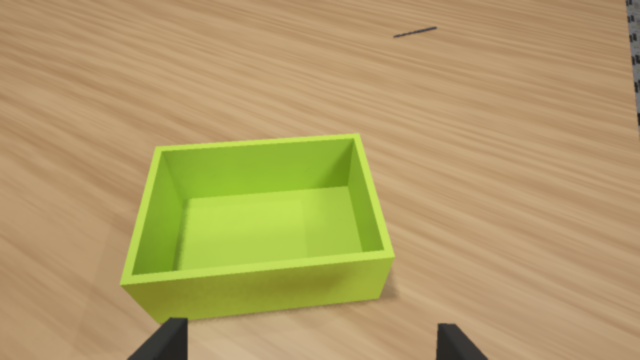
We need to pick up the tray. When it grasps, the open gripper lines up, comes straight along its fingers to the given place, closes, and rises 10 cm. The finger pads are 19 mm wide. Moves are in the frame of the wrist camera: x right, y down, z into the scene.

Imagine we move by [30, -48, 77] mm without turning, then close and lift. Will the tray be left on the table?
No

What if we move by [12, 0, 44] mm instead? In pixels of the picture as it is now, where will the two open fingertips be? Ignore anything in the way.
[252, 299] and [430, 303]

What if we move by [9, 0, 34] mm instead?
[240, 308] and [430, 312]

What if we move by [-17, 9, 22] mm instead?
[166, 341] and [374, 346]

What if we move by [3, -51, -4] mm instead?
[191, 189] and [449, 195]
